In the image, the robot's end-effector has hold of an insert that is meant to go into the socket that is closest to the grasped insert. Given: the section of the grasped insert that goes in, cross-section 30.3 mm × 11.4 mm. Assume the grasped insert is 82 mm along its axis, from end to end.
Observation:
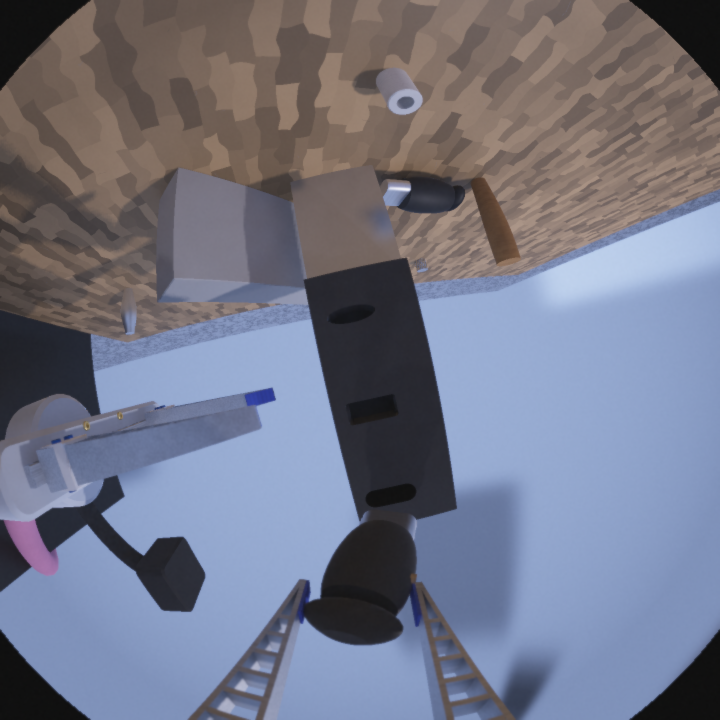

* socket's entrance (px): (390, 495)
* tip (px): (390, 519)
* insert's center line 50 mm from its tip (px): (368, 580)
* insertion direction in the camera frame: [0.02, 0.01, 1.00]
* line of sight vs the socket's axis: 27.9°
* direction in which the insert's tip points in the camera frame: [0.27, -0.04, 0.96]
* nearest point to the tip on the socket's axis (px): (393, 507)
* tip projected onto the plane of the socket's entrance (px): (388, 506)

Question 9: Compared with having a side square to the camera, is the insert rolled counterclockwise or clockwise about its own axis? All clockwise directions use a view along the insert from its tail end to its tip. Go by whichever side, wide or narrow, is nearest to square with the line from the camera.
counterclockwise

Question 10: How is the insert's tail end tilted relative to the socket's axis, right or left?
left

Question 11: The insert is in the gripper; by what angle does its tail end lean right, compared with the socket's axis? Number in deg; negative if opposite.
-14.7

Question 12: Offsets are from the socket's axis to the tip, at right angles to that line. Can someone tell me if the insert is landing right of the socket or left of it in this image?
It's landing left of it.

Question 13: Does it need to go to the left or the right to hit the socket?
right

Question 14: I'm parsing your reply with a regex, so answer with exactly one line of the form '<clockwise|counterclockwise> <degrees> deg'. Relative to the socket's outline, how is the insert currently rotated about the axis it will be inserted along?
clockwise 13.5 deg

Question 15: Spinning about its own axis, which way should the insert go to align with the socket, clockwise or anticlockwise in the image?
It should go anticlockwise.

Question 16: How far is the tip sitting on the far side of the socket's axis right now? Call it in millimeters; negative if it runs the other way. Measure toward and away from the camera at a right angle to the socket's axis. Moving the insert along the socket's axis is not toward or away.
+7.2

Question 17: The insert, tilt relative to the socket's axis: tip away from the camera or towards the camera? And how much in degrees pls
0.0°
